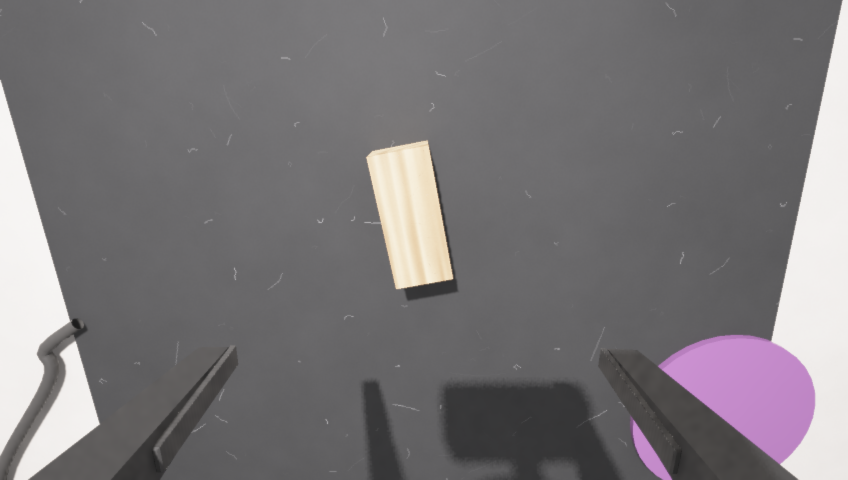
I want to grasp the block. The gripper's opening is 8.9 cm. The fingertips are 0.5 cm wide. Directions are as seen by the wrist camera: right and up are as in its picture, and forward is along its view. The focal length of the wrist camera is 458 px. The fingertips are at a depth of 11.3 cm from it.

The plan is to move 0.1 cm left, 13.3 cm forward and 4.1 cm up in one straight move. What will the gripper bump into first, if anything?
The table

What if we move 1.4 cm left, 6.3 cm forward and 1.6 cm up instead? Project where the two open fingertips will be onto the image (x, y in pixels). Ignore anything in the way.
(267, 271) and (498, 273)

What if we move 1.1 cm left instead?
(194, 354) and (555, 356)

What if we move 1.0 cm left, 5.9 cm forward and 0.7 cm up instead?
(274, 296) and (511, 298)

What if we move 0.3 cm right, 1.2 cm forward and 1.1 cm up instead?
(266, 304) and (591, 306)

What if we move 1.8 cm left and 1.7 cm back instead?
(116, 375) and (544, 378)

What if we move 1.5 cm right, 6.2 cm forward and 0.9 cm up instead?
(342, 289) and (574, 291)

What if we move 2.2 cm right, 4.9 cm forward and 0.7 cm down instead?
(356, 339) and (608, 341)
